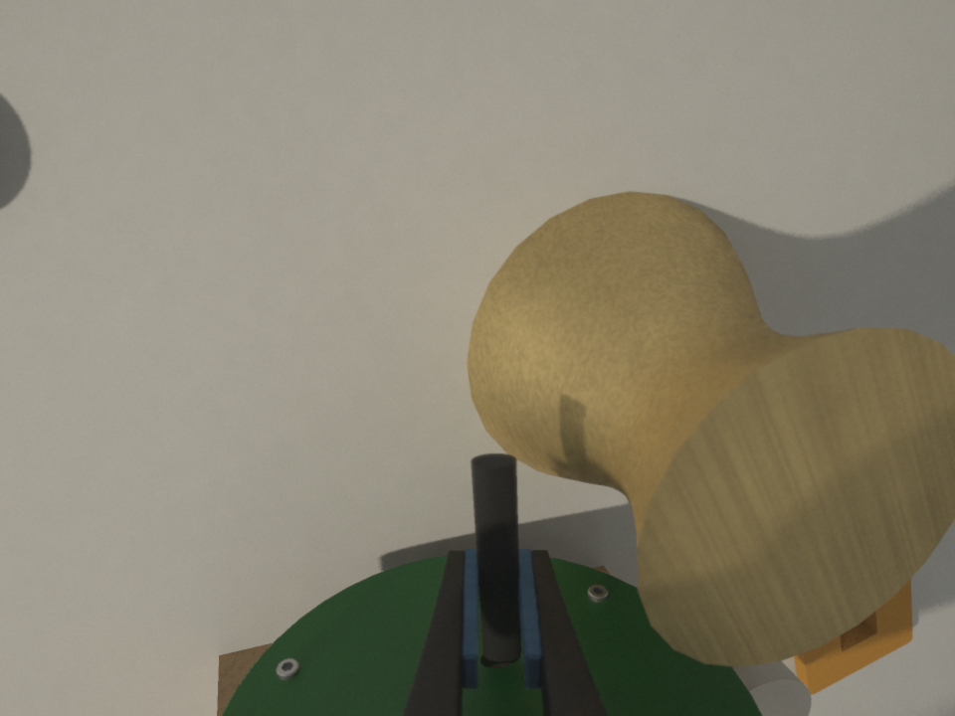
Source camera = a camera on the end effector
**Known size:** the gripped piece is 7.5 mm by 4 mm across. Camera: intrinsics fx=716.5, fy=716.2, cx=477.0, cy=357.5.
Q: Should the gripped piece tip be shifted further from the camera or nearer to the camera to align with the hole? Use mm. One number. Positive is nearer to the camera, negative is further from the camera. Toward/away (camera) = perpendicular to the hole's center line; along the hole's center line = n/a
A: -1
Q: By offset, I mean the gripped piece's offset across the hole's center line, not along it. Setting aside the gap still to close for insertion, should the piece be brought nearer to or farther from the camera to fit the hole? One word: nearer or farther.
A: farther
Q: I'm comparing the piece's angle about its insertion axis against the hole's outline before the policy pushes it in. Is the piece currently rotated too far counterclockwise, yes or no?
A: No.
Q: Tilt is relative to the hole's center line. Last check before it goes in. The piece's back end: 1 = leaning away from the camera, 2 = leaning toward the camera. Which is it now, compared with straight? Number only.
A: 2
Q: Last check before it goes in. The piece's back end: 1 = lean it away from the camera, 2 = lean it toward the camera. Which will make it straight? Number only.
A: 1
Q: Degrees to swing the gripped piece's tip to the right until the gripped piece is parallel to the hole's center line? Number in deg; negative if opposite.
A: -1.3
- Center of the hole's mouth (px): [500, 657]
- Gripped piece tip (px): [502, 652]
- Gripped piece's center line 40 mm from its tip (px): [495, 491]
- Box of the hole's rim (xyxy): [480, 646, 521, 667]
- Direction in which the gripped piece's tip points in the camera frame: [0.05, 0.88, 0.48]
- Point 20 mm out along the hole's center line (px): [499, 577]
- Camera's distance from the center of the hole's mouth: 15.3 cm
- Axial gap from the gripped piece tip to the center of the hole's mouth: 2 mm
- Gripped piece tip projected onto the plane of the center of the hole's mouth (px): [502, 661]
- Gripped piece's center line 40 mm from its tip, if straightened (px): [500, 480]
